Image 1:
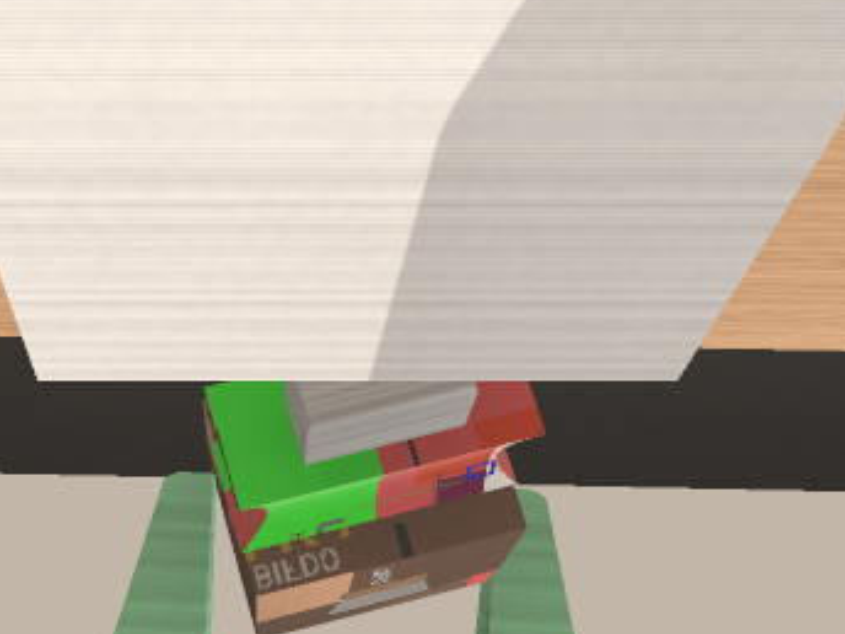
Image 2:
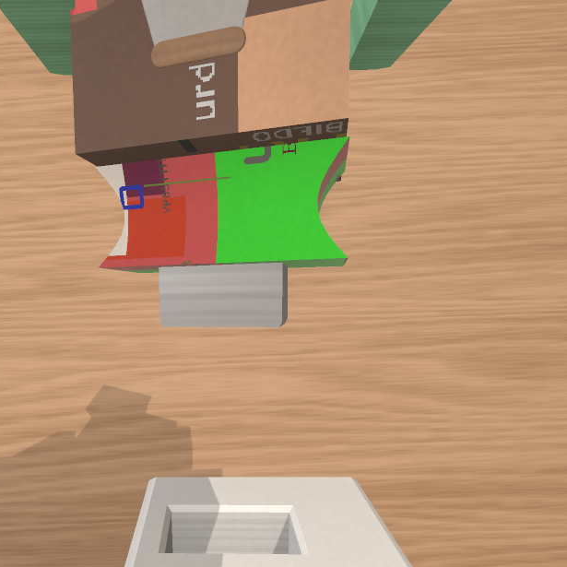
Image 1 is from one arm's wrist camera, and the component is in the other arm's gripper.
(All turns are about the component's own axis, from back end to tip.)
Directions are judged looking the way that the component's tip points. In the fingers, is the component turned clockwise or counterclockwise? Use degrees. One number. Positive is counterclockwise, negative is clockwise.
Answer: -18

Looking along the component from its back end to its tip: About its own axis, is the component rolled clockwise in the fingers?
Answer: Yes

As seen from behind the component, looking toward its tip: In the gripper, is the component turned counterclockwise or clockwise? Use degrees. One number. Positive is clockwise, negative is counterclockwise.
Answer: +18
